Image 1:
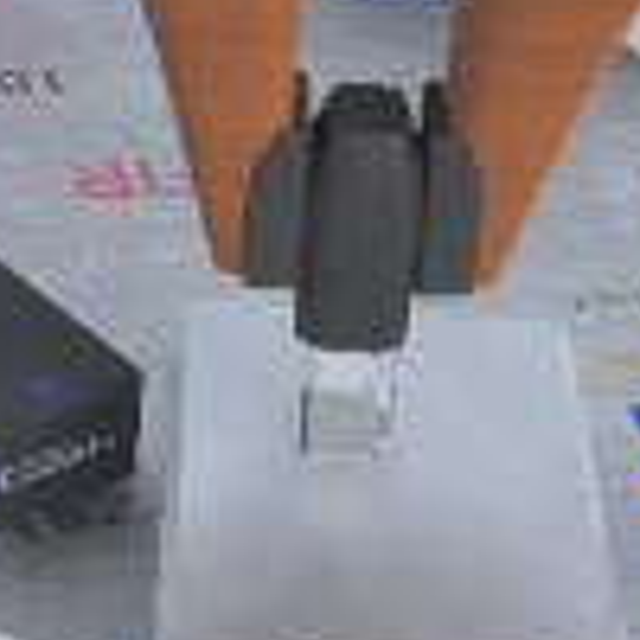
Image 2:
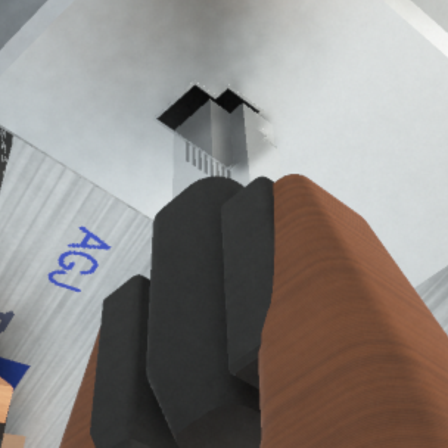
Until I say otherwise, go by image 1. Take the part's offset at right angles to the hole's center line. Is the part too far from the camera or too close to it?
Too close to the camera, by 2.5 mm.

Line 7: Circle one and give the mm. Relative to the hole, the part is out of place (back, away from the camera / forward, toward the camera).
Forward, toward the camera, 2.5 mm
